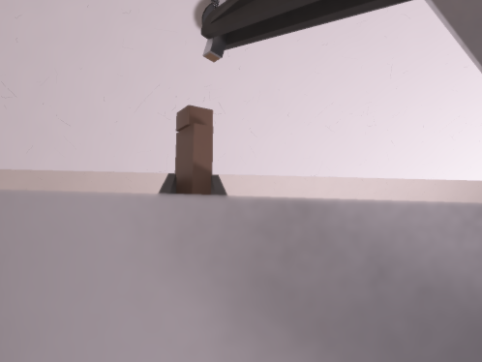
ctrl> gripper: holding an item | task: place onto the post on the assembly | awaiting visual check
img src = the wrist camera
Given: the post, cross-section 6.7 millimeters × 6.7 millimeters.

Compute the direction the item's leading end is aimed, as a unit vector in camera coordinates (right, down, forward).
[0.03, -0.98, 0.19]
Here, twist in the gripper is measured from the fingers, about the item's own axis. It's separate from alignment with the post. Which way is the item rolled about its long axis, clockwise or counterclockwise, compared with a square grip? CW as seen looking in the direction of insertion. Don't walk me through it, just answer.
clockwise
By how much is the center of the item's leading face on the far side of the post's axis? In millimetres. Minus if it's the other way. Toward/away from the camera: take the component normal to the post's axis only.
-5
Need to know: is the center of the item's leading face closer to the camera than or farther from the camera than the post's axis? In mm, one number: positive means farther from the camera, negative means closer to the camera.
-5
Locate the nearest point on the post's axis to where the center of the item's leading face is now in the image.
[194, 115]
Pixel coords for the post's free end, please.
[211, 57]
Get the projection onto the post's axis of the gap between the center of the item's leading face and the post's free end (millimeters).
29 mm
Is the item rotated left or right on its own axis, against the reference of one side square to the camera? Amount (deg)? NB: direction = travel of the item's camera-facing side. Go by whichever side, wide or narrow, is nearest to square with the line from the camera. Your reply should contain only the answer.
right, 27°
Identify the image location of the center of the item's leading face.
[194, 111]
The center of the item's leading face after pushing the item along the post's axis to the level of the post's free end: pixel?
[212, 51]
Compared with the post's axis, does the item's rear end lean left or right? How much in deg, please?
right, 15°
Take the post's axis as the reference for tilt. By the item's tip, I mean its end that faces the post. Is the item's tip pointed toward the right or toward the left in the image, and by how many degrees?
Toward the left, 15°
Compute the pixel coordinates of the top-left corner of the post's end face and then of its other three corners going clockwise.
[203, 56], [210, 52], [220, 58], [213, 62]
